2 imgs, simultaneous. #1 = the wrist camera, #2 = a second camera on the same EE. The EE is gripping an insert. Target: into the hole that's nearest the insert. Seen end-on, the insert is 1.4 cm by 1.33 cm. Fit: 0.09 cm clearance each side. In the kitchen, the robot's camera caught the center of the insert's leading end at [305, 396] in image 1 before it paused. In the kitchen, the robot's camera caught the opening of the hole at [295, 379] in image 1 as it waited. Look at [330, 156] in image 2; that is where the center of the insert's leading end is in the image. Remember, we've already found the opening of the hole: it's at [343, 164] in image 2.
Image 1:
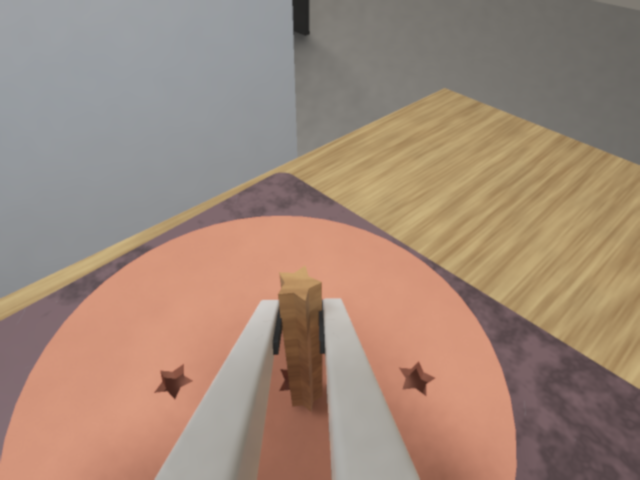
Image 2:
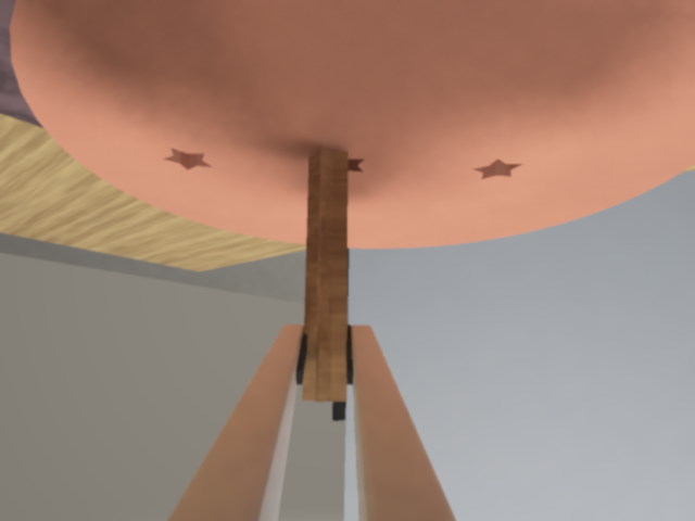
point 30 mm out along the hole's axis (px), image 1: [293, 345]
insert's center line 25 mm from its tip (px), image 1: [303, 369]
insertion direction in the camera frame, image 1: [-0.01, 0.71, 0.70]
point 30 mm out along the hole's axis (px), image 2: [341, 244]
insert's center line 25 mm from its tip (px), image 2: [329, 226]
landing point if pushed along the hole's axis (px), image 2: [330, 153]
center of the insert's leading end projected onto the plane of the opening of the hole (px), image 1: [305, 397]
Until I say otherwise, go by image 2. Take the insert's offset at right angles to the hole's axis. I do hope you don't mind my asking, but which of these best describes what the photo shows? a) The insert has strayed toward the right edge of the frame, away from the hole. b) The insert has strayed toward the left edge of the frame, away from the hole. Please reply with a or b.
b
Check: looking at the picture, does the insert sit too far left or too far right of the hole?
Too far left
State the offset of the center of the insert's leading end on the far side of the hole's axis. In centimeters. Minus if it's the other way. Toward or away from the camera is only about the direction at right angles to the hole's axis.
-0.9
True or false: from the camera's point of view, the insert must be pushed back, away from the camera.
True
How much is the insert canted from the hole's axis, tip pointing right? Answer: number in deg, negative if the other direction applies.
-1
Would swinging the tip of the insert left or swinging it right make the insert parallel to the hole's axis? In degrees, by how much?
1° right
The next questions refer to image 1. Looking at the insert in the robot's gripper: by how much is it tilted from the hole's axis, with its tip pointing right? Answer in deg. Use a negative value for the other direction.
+1
